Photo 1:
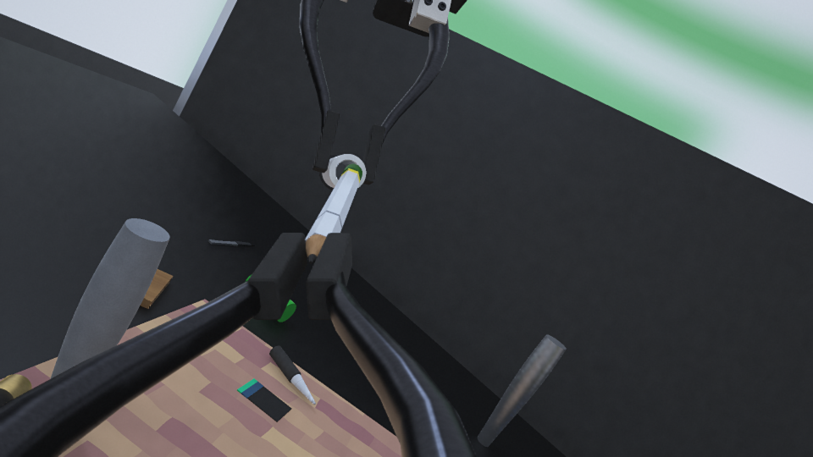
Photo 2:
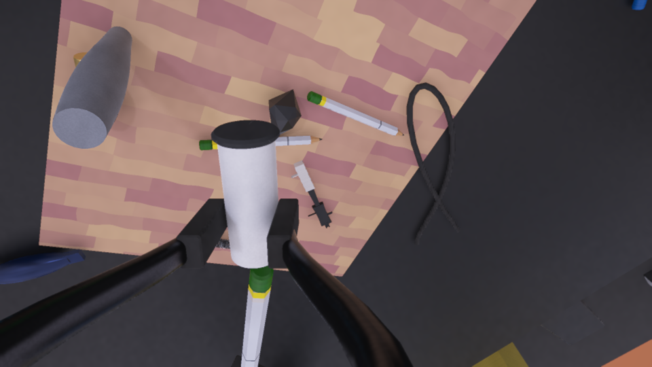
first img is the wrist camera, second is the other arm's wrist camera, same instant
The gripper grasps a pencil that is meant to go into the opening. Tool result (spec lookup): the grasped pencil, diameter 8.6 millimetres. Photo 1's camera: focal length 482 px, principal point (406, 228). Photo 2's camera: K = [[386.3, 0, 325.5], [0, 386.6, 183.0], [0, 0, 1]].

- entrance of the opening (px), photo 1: (347, 172)
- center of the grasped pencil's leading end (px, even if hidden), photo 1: (353, 172)
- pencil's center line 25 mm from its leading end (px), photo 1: (347, 185)
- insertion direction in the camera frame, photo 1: [-0.25, -0.11, 0.96]
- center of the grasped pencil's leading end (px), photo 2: (262, 268)
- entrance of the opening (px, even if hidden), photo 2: (256, 252)
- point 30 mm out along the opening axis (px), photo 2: (261, 314)
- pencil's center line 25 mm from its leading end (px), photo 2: (257, 303)
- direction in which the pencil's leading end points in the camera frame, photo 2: [0.19, -0.71, -0.68]
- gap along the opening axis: 7.1 mm
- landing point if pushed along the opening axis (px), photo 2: (260, 253)
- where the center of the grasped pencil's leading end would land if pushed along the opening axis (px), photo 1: (351, 172)

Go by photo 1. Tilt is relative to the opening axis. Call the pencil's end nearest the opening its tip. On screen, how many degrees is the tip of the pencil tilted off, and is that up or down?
13.0°, up

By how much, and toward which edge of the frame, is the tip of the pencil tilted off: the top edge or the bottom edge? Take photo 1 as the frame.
13.0° toward the top edge

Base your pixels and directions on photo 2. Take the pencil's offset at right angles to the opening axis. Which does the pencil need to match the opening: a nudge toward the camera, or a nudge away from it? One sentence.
It needs a nudge away from the camera.

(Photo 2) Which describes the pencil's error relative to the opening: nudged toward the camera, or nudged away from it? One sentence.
It's nudged toward the camera.
